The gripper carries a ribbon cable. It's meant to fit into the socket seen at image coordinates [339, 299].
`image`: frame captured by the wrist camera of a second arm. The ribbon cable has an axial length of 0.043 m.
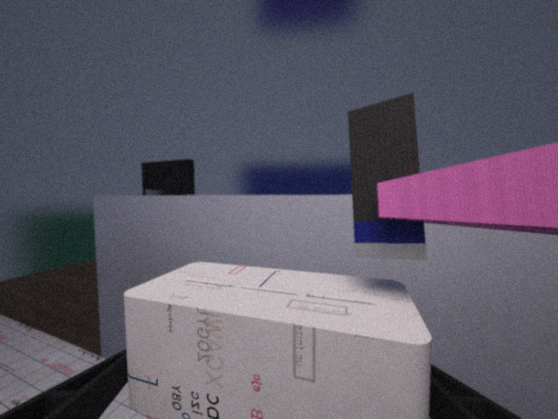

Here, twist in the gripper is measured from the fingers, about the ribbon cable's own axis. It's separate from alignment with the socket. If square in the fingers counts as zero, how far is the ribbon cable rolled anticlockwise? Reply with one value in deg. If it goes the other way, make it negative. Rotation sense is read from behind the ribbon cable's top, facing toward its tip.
-15

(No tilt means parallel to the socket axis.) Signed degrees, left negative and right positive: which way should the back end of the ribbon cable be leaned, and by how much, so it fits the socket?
+4°

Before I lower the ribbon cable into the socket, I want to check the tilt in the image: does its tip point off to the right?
Yes

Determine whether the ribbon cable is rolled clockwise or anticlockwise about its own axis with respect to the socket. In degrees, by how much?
15 degrees clockwise

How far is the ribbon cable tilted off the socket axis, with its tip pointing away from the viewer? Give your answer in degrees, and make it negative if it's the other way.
-9

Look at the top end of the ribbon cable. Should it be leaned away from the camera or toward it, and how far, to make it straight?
Toward the camera, 9 degrees
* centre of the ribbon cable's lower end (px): [388, 258]
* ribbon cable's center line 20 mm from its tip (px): [383, 183]
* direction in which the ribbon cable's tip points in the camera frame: [0.02, 0.99, -0.10]
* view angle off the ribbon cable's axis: 84 degrees
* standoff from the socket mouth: 11.9 mm
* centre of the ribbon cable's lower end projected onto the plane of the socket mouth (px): [387, 302]
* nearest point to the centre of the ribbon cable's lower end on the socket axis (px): [339, 256]
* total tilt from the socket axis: 10 degrees
